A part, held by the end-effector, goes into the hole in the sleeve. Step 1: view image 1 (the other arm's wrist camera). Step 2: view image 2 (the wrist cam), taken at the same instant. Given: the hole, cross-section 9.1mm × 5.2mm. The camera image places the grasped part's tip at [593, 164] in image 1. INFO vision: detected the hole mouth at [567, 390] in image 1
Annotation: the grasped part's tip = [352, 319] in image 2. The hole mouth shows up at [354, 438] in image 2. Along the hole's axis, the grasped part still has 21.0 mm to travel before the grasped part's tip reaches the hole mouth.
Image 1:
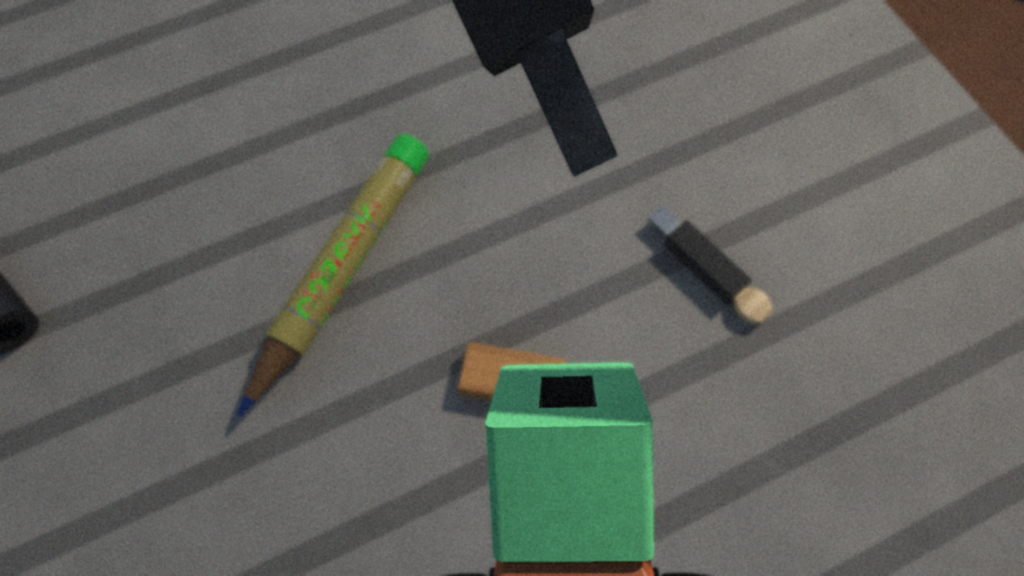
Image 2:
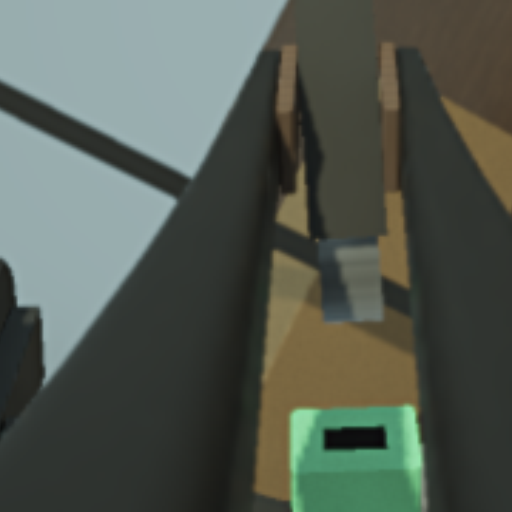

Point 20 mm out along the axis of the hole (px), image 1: [560, 177]
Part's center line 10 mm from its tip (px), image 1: [545, 59]
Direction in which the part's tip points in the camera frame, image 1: [0.44, 0.88, 0.17]
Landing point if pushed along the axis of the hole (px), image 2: [354, 451]

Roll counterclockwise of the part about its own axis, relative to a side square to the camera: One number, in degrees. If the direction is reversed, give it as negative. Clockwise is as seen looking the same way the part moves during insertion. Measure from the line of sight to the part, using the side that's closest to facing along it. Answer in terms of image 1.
2

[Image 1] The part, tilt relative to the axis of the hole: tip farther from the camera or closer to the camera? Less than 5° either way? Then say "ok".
ok

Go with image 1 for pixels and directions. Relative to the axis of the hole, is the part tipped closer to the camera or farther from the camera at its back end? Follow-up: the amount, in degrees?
3° closer
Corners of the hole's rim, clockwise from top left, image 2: [322, 428], [385, 425], [387, 448], [322, 451]
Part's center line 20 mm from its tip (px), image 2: [343, 168]
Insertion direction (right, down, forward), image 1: [0.05, 0.98, 0.18]

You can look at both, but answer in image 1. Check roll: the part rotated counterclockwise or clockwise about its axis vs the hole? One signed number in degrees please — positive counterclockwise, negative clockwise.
0
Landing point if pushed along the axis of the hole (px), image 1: [598, 390]
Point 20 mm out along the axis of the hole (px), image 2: [352, 313]

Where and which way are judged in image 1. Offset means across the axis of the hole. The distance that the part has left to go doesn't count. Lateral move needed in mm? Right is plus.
-3.0 mm

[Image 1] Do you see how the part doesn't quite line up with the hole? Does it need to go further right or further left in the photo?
It needs to go further left.

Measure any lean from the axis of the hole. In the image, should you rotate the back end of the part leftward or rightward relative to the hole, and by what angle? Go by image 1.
Rightward, 23°

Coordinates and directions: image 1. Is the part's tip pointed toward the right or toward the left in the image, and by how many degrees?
Toward the right, 23°
